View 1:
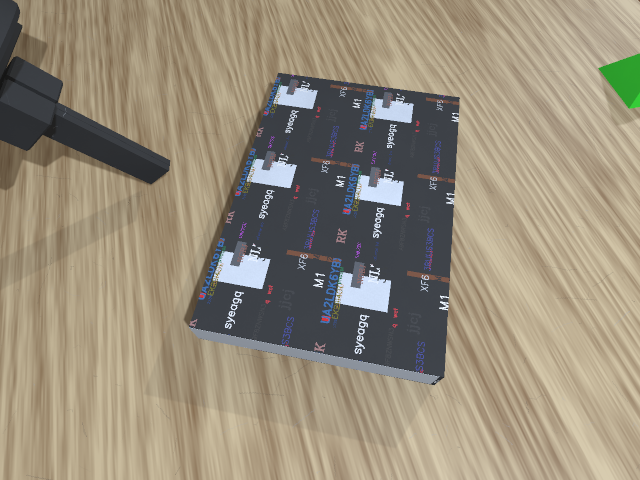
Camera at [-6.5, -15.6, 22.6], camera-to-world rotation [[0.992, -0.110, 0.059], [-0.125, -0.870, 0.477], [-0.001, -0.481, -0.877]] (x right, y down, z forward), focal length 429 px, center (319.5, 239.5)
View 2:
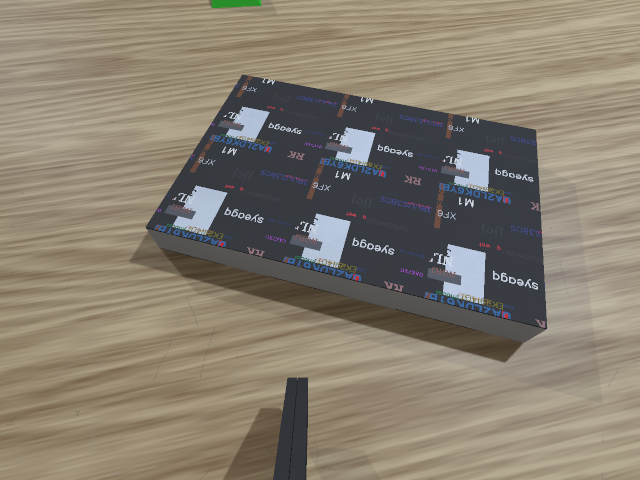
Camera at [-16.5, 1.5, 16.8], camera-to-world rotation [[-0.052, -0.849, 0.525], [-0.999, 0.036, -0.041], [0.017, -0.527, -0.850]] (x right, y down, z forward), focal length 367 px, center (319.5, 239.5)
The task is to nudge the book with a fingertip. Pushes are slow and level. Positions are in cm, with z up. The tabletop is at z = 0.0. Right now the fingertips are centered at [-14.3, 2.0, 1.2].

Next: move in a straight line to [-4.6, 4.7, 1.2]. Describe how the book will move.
It slides, and turns clockwise by about 20° (seen from above).

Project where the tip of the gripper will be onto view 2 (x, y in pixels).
[243, 205]

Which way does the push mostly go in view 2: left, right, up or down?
up

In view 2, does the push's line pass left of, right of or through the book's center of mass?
Left of it
